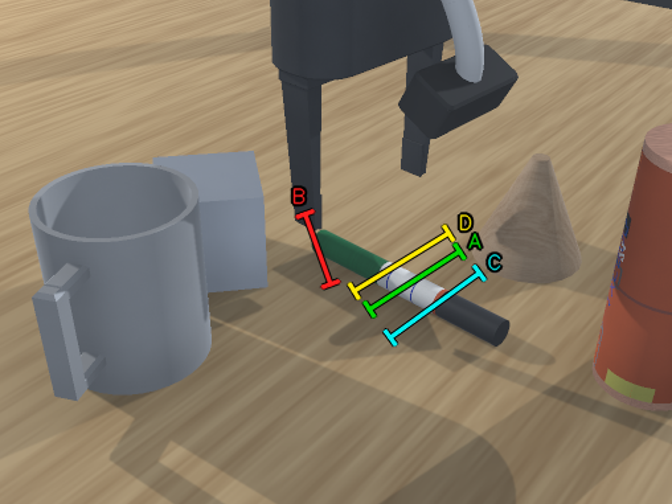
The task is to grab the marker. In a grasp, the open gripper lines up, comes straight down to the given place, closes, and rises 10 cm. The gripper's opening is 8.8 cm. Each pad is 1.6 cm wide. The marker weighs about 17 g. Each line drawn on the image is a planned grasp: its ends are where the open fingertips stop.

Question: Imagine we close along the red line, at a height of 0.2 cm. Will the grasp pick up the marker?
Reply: No.
